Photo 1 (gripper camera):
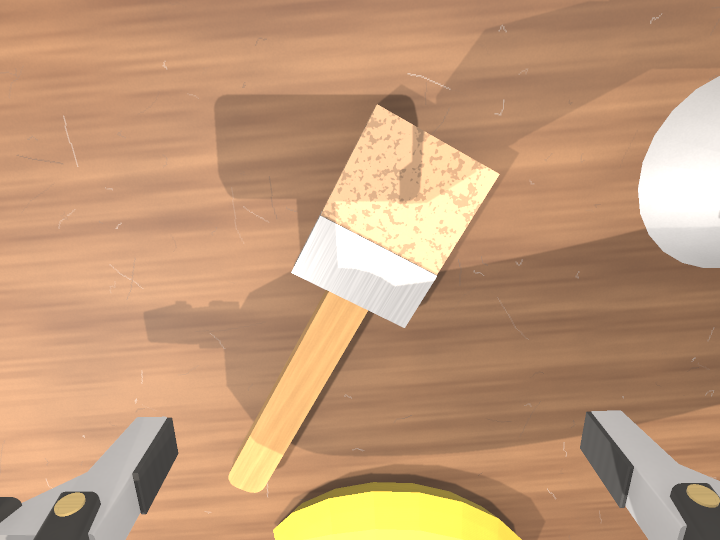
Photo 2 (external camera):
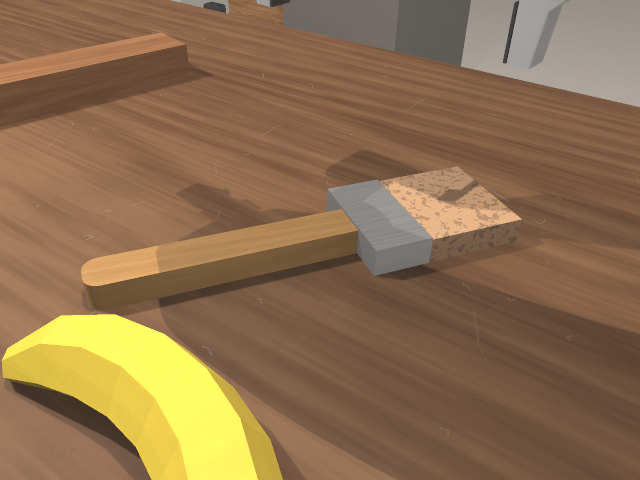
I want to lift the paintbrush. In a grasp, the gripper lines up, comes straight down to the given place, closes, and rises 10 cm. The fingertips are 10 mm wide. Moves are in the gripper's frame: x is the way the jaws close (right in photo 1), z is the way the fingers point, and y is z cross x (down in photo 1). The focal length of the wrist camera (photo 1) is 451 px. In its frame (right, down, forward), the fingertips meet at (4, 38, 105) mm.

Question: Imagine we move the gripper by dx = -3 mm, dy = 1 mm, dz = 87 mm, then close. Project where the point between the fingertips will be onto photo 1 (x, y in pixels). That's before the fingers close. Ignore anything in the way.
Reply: (363, 295)

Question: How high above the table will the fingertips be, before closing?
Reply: 7 mm

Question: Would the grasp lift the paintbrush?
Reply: Yes.

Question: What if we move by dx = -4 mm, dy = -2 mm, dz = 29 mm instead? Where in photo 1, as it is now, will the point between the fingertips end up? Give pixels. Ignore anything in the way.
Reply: (361, 361)

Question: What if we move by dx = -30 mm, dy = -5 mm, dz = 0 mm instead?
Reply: (247, 416)
